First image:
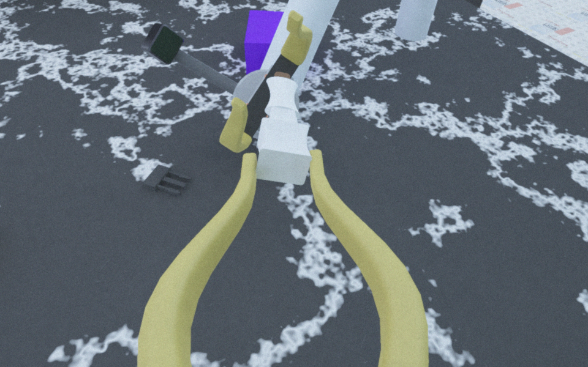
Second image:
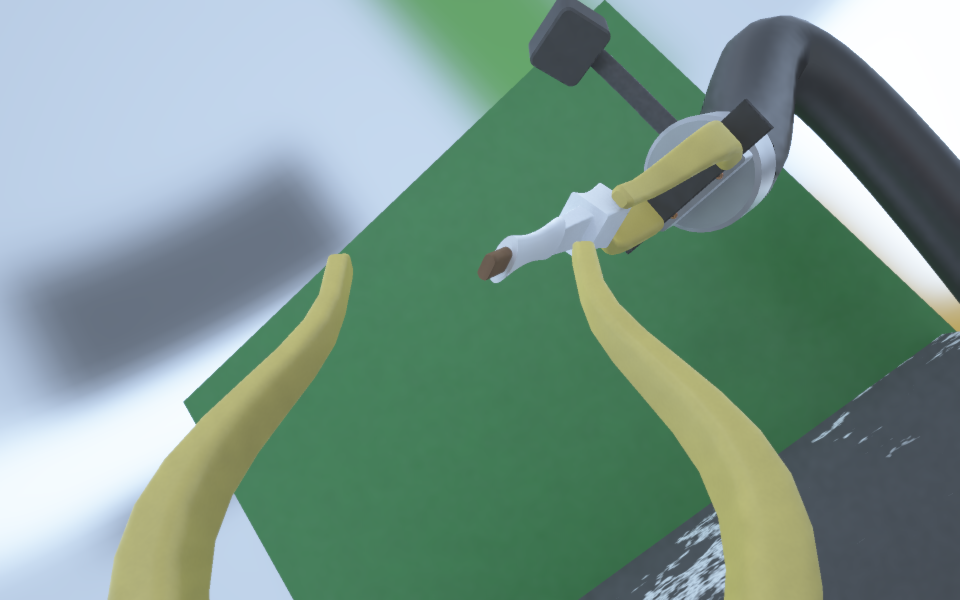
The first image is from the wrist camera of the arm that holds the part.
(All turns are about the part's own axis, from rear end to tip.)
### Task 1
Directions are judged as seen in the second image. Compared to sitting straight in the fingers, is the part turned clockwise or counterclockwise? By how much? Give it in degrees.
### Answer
Counterclockwise, 15°

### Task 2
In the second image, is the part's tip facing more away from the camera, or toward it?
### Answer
Toward

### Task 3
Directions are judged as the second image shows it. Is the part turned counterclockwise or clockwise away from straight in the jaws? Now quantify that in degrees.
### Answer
Counterclockwise, 15°

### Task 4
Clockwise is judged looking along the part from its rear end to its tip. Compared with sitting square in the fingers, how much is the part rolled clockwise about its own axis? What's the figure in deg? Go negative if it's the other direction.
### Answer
+15
